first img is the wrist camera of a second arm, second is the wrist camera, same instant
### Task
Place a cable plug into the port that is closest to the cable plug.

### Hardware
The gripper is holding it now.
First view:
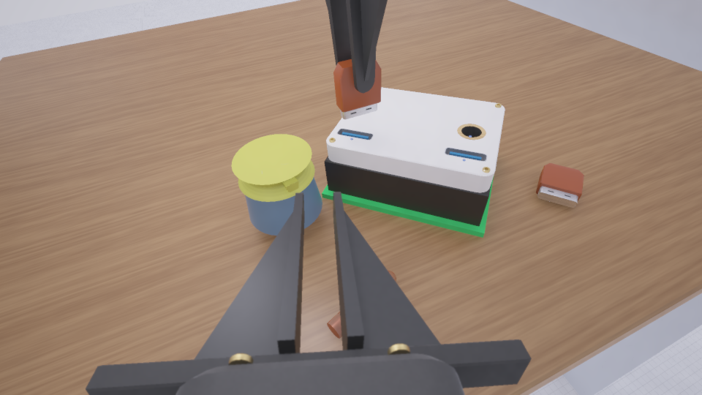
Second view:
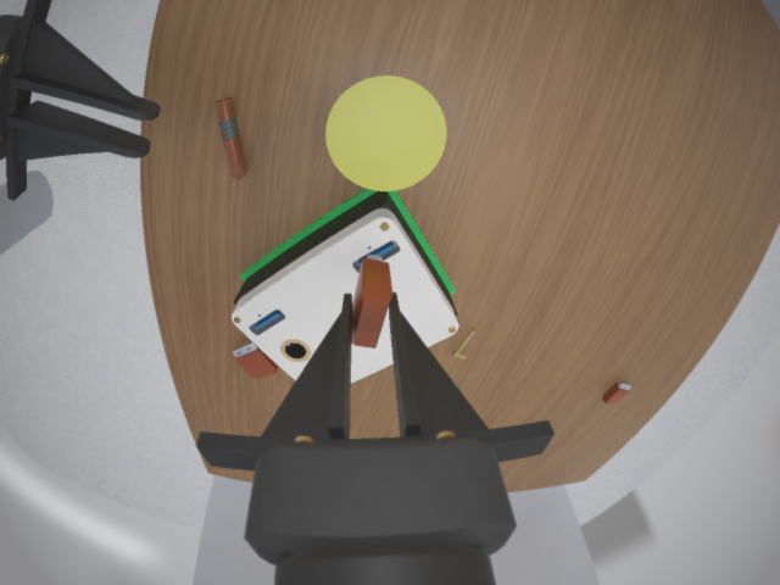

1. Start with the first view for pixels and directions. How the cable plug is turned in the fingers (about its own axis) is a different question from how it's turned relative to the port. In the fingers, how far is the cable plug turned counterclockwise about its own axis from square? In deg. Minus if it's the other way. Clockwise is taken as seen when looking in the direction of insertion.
-13
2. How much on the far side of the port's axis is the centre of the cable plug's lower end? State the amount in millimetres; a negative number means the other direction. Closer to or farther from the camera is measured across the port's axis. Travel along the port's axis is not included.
-2
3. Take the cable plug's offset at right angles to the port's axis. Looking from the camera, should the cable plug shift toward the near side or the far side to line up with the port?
Far side
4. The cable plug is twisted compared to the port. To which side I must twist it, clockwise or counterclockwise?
Clockwise
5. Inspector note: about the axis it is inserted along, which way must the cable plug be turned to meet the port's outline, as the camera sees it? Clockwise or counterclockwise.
clockwise
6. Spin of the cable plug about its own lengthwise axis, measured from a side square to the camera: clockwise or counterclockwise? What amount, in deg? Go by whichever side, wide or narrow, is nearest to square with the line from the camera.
counterclockwise, 22 degrees
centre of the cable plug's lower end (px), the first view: (359, 112)
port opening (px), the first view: (355, 134)
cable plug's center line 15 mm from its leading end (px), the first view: (358, 93)
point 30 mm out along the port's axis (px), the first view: (352, 97)
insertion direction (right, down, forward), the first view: [0.06, 0.70, 0.71]
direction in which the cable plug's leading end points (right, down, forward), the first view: [0.06, 0.70, 0.71]
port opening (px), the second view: (376, 257)
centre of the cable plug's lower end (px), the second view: (369, 278)
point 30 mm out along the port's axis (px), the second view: (377, 286)
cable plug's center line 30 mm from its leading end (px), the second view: (370, 315)
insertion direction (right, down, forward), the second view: [-0.09, -0.55, 0.83]
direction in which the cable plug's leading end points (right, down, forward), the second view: [-0.09, -0.55, 0.83]
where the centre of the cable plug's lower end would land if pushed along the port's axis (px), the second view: (369, 260)
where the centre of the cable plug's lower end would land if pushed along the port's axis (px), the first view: (360, 135)
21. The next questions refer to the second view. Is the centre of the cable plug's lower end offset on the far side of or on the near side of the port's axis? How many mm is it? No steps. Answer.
far side, 2 mm
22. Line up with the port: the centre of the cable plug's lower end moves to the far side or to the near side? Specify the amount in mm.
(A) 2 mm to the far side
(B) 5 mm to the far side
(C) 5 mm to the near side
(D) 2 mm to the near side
D
